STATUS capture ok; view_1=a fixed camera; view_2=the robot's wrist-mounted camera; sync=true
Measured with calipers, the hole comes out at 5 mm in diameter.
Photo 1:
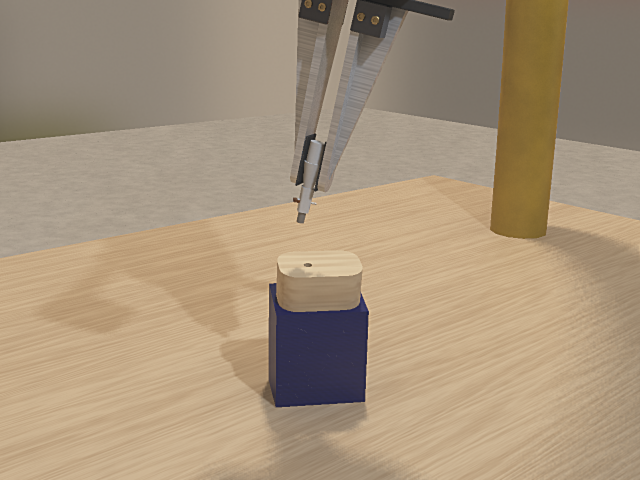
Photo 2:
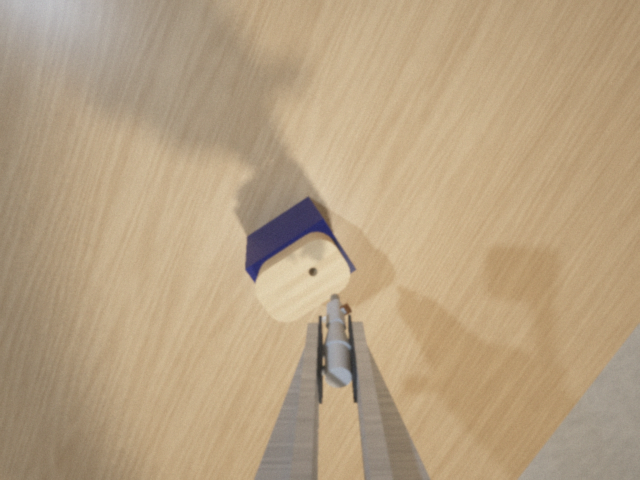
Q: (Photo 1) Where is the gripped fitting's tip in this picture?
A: (300, 222)
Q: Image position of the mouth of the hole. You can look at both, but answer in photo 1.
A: (307, 265)
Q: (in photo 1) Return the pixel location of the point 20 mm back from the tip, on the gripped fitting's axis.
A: (307, 190)
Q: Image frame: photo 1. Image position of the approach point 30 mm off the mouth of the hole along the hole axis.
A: (310, 219)
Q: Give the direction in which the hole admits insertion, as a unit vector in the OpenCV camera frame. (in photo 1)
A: [-0.05, 0.89, 0.45]
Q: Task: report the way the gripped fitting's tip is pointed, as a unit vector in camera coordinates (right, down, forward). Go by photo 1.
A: [-0.22, 0.93, 0.30]
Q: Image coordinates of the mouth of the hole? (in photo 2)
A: (313, 271)
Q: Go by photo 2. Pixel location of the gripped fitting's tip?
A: (334, 297)
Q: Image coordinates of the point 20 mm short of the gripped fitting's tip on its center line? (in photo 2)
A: (335, 323)
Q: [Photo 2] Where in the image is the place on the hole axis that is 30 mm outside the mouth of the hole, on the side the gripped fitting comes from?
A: (317, 290)
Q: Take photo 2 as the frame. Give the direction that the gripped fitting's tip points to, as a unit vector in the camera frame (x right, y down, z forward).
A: [0.02, -0.38, 0.93]
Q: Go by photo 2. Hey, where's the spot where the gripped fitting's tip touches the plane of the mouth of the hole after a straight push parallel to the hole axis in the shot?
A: (329, 281)
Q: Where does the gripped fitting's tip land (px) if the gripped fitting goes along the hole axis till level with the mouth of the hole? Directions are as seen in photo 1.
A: (298, 257)
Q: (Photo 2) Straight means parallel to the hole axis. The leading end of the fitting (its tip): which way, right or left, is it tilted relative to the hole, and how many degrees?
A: Right, 9°
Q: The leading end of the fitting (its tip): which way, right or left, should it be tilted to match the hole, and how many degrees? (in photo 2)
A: Left, 9°
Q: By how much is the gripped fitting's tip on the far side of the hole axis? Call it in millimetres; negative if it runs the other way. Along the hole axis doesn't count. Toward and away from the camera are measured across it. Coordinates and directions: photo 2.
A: +7.9
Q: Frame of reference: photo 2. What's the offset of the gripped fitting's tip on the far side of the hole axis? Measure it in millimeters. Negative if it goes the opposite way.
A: +7.9
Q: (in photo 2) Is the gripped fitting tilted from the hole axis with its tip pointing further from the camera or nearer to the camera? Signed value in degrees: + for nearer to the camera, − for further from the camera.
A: +10
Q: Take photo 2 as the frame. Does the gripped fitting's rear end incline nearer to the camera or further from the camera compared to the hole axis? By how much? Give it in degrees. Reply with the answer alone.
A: 10° further
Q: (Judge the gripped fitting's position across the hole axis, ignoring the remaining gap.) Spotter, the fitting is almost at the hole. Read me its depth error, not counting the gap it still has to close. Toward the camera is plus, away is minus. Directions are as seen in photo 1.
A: -8.8 mm
